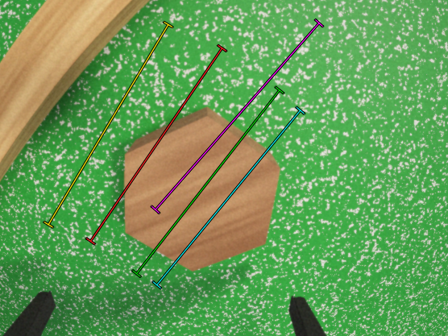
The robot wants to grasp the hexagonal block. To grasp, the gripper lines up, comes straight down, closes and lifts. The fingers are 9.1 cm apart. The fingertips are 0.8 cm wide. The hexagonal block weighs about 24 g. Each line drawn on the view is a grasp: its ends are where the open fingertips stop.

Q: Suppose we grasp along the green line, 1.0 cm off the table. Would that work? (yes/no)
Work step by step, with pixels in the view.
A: Open fingertips: (136, 273) and (279, 90)
Way in: clear.
The fingers overlap it by 0.8 cm from their tips.
Width at the pads: 5.0 cm
Once gripped, the pads press on it head-on.
Weight: about 24 g
Center of mass: (199, 191), 0.1 cm horizontally from the middle of where it's gripped
The pads can hold that.
Answer: yes
